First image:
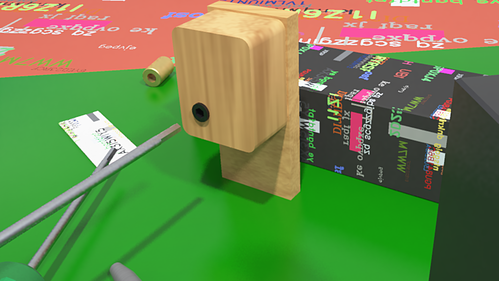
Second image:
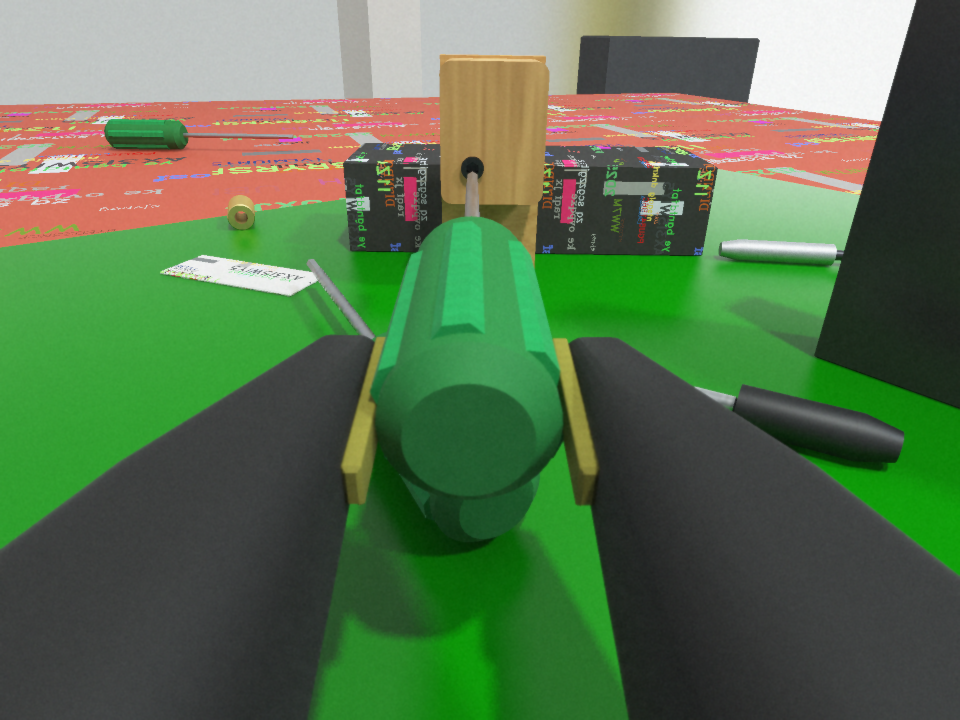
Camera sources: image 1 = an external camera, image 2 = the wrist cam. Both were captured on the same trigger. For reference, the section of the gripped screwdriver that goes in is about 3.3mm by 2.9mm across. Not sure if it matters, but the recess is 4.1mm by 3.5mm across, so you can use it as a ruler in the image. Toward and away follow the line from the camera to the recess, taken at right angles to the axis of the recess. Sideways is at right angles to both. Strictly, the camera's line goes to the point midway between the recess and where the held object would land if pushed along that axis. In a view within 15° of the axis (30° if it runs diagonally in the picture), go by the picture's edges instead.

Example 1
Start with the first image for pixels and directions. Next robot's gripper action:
It's lined up and straight, so guide it straight in.
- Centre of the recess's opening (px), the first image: [199, 113]
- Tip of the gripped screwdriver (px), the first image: [178, 127]
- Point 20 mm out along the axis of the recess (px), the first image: [160, 137]
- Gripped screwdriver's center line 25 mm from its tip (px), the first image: [124, 161]
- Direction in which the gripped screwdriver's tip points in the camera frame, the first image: [0.57, -0.43, 0.71]
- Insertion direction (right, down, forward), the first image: [0.57, -0.43, 0.70]
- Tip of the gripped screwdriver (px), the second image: [472, 177]
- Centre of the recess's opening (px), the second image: [472, 168]
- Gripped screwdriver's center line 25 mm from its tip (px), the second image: [472, 197]
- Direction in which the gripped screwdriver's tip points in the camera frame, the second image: [-0.01, -0.46, 0.89]
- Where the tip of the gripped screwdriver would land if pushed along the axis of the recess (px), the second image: [472, 169]
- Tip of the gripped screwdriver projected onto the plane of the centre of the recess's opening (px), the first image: [199, 113]
